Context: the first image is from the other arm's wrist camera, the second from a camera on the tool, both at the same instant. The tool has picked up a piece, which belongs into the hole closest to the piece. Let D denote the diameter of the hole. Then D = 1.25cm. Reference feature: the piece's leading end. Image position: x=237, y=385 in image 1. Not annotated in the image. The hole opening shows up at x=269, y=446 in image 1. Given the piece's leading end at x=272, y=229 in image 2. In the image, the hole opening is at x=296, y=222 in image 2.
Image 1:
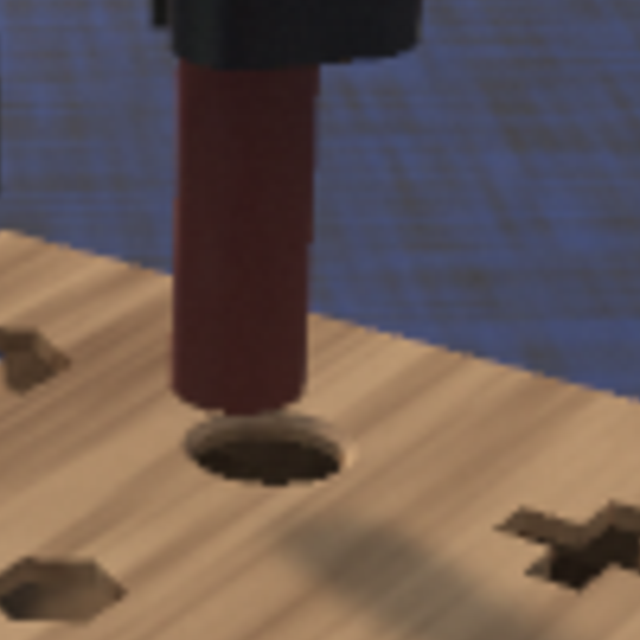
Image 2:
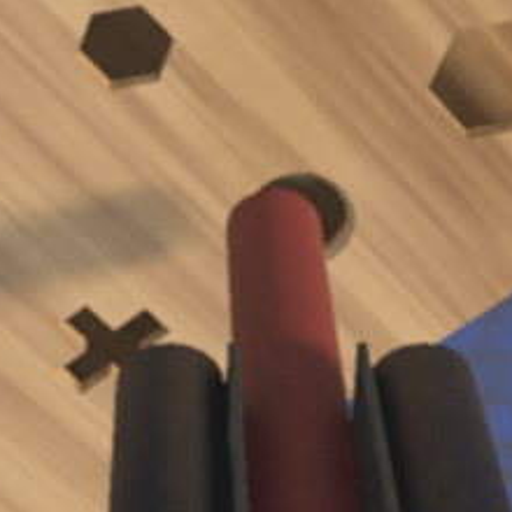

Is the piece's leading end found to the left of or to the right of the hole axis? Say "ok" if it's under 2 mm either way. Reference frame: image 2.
left
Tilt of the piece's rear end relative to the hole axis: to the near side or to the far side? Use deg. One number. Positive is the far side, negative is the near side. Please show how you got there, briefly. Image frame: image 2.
If it were straight, the piece would be seen about 34° from end-on
It's seen about 33° from end-on
Its rear end leans 34 - 33 = 1° to the near side, so its tip points to the far side
=> -1
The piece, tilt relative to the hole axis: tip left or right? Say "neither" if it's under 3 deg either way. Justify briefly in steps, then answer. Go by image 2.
Tip at x=272, y=229
30 mm back along its center line: x=290, y=400
If it were straight, that would be at x=296, y=402
The difference has a component of 5.8 px left
At about 10.4 px/mm, that's 5.8 / 10.4 = 0.6 mm
Its rear end leans asin(0.6 / 30) = 1° that way, so its tip points right
=> neither
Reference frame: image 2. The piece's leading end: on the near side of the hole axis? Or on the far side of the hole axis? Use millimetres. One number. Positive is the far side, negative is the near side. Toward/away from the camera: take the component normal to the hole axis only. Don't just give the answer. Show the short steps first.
Image 2: tip at x=272, y=229, hole at x=296, y=222
Image 1: tip at x=237, y=385, hole at x=269, y=446
Let g be the gap along the axis, d the offset away from image 2's camera, and s the offset to the right in image 2
s ≈ -2.8 mm
In image 2 it looks 0.4 mm out along the axis: 0.56 g + 0.83 d + 0.01 s = 0.4
In image 1 it looks 4.8 mm out along the axis: 0.9 g + 0.21 d + 0.38 s = 4.8
Solving: g = 7.6 mm, d = -4.6 mm
=> -4.6
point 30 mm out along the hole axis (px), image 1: x=283, y=104
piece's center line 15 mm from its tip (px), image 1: x=243, y=214
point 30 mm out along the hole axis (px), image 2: x=323, y=384
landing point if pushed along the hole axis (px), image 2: x=267, y=193
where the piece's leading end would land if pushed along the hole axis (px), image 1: x=234, y=470
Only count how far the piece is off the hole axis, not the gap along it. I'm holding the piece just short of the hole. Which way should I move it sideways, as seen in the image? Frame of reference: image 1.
Right.
